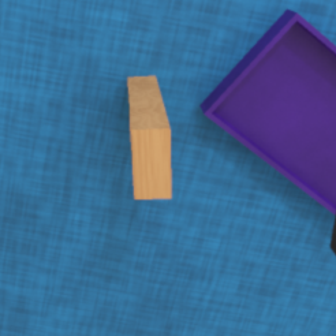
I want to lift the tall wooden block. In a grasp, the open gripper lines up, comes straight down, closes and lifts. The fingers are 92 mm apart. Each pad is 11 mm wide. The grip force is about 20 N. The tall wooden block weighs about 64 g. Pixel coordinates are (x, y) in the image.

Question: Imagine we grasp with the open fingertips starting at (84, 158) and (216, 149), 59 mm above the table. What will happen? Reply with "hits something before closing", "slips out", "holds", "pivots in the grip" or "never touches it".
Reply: holds
